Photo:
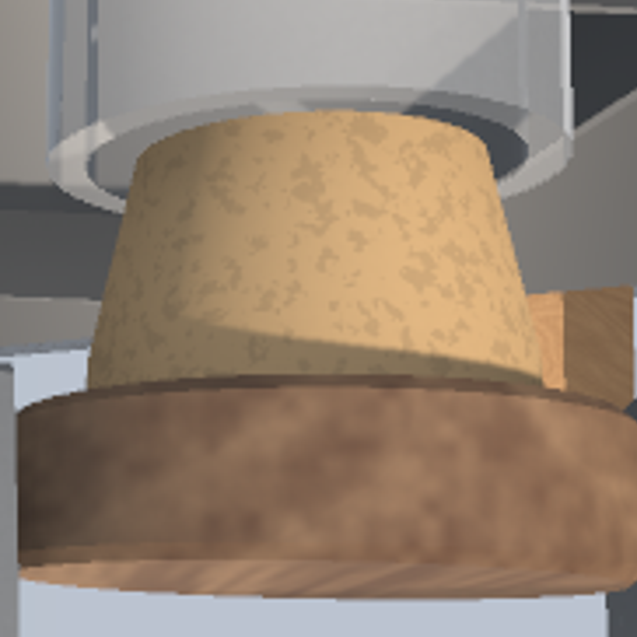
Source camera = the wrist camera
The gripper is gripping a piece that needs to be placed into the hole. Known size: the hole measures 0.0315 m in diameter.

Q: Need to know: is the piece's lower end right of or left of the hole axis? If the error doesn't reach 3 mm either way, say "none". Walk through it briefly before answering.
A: Leading end at (307, 162), hole at (301, 166)
Gap along the axis ≈ 0.1 mm
Pushed straight in, it lands at (307, 160)
Its miss has a component of 6.6 px right
Scale that way ≈ 14.09 px/mm
Offset = 6.6 / 14.09 = 0.5 mm
So: none
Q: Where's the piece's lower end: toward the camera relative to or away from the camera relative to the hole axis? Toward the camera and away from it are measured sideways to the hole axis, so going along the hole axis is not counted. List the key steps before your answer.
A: Leading end at (307, 162), hole at (301, 166)
Gap along the axis ≈ 0.1 mm
Pushed straight in, it lands at (307, 160)
Its miss has a component of 5.7 px toward the camera
Scale that way ≈ 3.78 px/mm
Offset = 5.7 / 3.78 = 1.5 mm
So: Toward
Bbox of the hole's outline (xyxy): [87, 100, 527, 219]
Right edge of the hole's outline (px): (527, 158)
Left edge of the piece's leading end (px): (136, 168)
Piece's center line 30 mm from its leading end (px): (308, 574)
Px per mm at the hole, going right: 14.0
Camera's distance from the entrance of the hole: 14.4 cm
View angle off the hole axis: 74°
